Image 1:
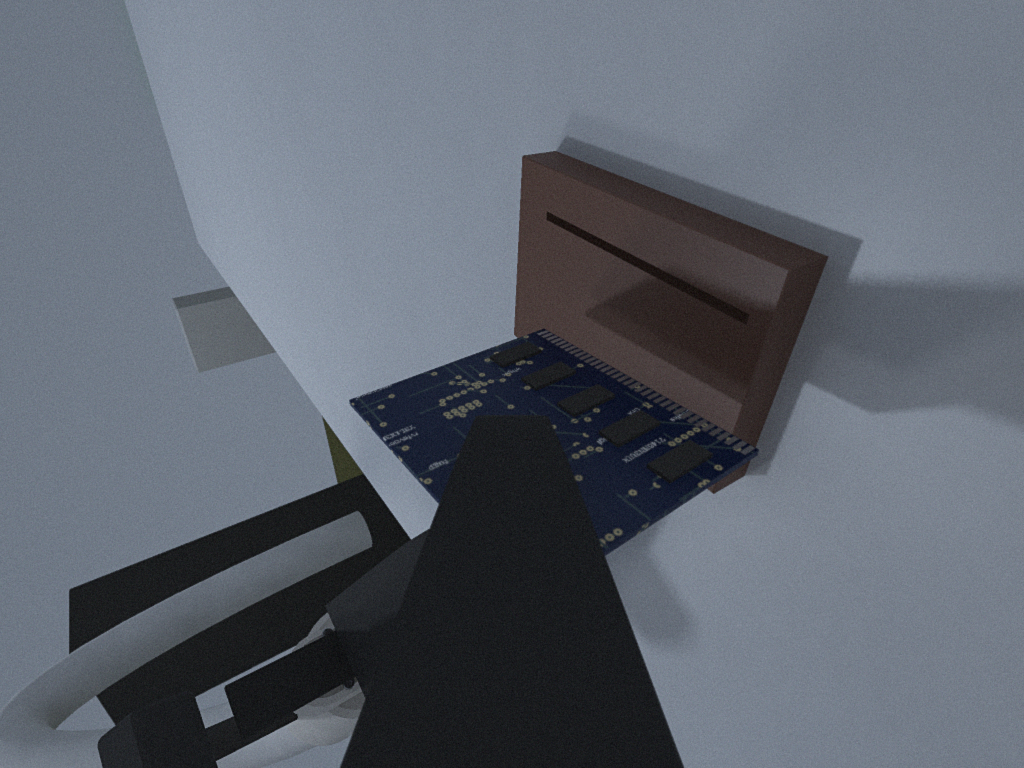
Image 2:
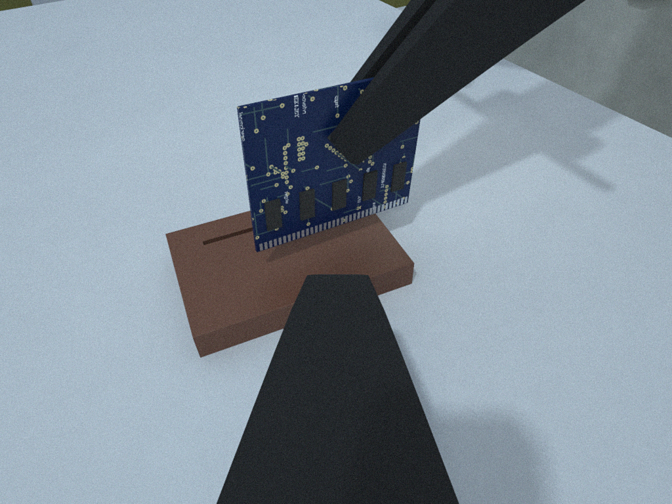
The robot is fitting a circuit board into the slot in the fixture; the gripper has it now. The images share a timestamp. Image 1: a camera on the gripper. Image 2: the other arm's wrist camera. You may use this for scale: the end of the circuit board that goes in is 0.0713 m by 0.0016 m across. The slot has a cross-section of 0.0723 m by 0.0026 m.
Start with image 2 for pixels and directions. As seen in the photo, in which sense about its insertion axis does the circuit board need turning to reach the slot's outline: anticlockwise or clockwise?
clockwise

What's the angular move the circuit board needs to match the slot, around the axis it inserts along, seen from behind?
5 degrees clockwise

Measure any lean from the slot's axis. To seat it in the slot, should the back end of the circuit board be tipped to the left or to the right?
left

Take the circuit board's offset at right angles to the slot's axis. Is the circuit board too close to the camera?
Yes.

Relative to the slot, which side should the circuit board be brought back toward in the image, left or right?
Left
